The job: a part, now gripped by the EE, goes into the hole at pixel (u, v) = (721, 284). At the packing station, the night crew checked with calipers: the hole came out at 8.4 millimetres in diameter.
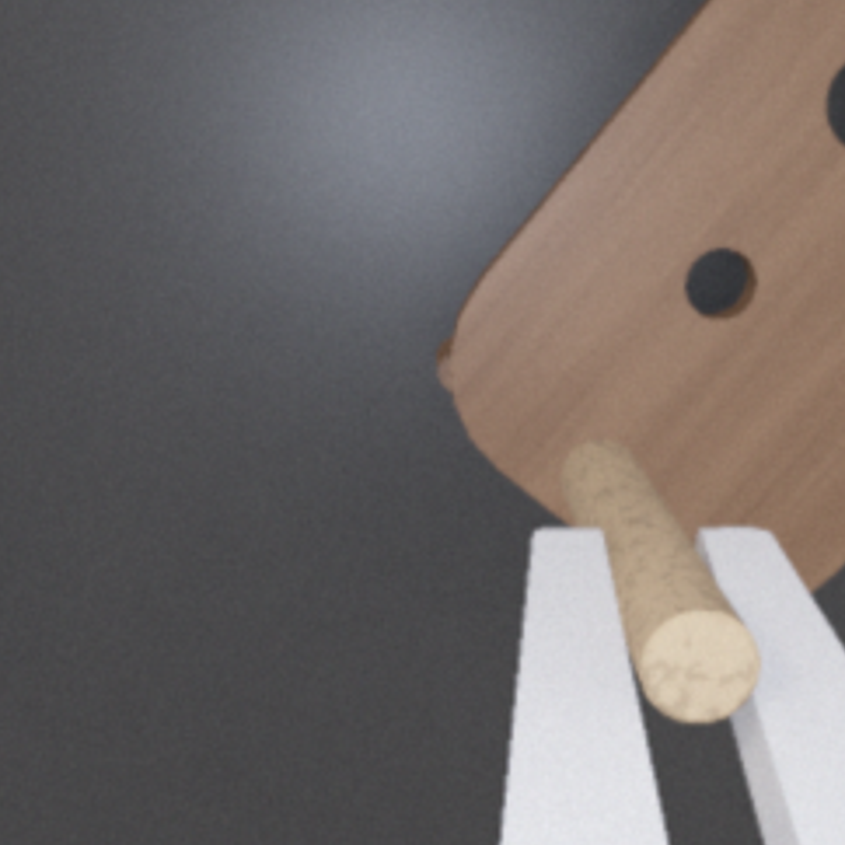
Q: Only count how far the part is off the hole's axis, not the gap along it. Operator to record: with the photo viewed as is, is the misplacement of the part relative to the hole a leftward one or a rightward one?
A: Leftward
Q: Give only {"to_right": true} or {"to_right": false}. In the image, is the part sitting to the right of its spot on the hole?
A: {"to_right": false}
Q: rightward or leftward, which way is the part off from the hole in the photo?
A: leftward
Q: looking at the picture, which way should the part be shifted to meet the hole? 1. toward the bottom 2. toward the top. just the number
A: 2
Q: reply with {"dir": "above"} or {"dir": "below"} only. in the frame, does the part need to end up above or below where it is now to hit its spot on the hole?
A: {"dir": "above"}
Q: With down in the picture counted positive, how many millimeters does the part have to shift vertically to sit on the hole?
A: -16 mm
